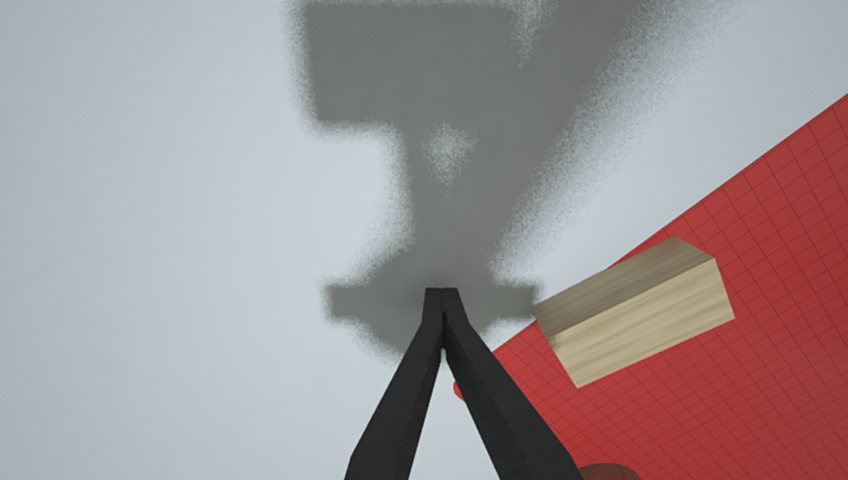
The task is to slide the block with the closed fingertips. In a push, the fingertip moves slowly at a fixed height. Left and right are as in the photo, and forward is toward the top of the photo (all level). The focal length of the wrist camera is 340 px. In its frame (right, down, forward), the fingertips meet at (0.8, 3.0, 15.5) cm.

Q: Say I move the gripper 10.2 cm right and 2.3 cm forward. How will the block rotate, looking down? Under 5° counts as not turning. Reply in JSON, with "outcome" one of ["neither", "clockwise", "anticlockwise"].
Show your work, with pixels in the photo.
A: The push goes from (440, 305) to (677, 260).
In the photo, it goes mostly right.
The center of mass is at (624, 313). Projected to the push's height, it's at (617, 305).
The push's line passes above the center of mass.
Pushing right, above the center of mass, turns it clockwise.
Answer: {"outcome": "clockwise"}
